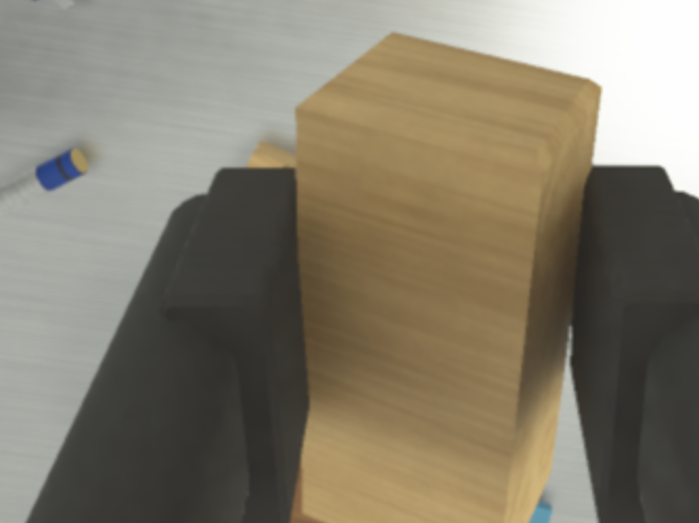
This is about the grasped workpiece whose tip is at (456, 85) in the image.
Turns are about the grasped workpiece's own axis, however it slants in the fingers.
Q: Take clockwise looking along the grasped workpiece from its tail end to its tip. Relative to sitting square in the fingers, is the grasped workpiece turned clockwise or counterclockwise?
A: Counterclockwise

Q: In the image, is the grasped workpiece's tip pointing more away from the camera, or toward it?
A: Toward

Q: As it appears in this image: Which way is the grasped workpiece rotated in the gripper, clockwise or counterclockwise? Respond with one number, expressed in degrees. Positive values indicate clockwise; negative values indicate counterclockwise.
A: 24

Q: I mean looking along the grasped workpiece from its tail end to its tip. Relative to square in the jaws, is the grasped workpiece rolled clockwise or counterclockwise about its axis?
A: Counterclockwise

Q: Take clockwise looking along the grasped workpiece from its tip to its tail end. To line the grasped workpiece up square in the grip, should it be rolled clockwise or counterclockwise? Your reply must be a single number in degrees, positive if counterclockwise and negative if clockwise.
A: 24
